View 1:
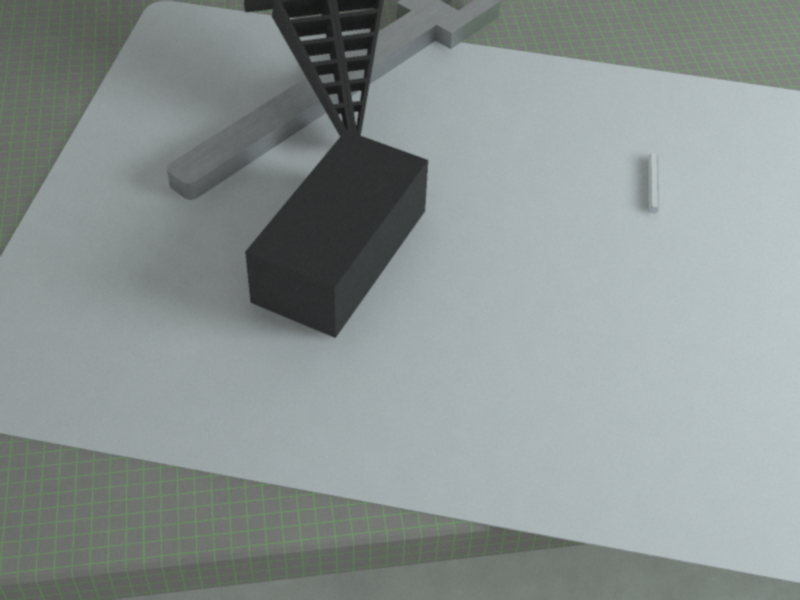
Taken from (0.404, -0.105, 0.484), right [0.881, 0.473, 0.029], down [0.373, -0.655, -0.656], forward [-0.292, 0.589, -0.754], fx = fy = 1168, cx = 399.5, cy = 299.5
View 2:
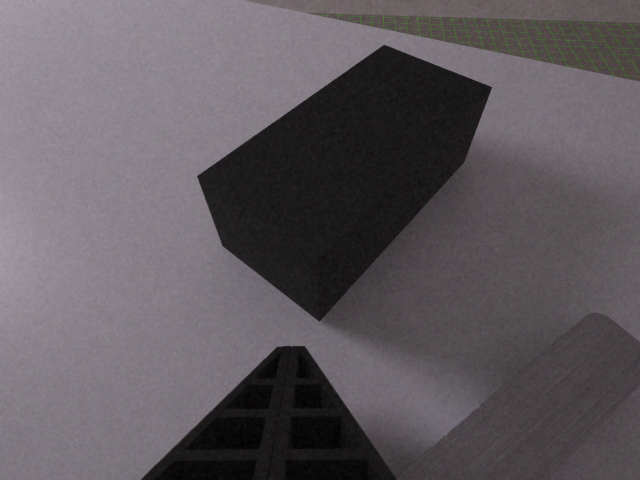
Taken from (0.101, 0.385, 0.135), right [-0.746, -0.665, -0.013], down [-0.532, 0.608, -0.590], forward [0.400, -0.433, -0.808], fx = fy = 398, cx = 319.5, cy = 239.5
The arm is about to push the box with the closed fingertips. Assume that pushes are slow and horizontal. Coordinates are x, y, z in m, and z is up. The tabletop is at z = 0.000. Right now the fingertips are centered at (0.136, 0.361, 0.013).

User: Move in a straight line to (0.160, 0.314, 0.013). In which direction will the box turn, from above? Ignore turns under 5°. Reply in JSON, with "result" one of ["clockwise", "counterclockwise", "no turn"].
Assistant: {"result": "no turn"}

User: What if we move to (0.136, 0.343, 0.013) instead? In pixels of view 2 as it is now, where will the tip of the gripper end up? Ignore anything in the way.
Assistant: (330, 325)
